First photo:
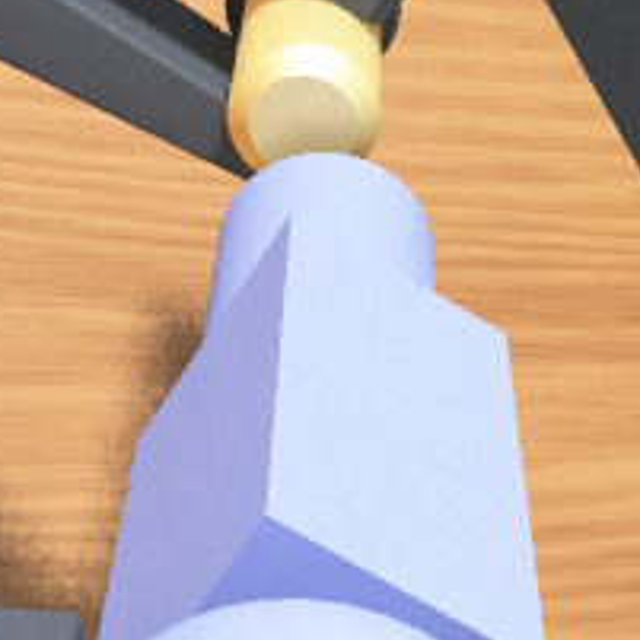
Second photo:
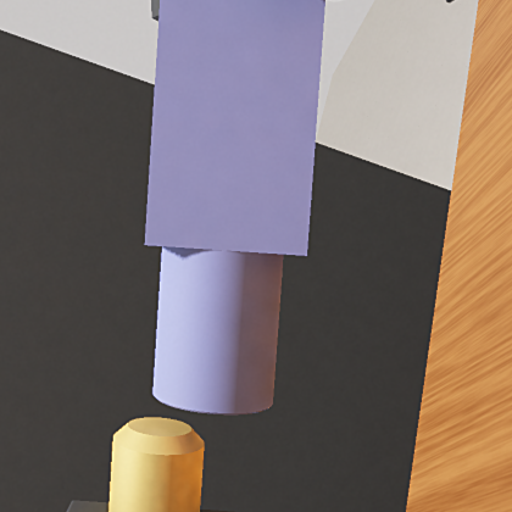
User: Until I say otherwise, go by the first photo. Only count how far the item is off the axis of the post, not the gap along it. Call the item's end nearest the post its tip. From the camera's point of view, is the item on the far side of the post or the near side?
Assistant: The far side
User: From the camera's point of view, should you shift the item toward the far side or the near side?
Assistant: The near side
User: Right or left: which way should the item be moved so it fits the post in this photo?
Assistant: left
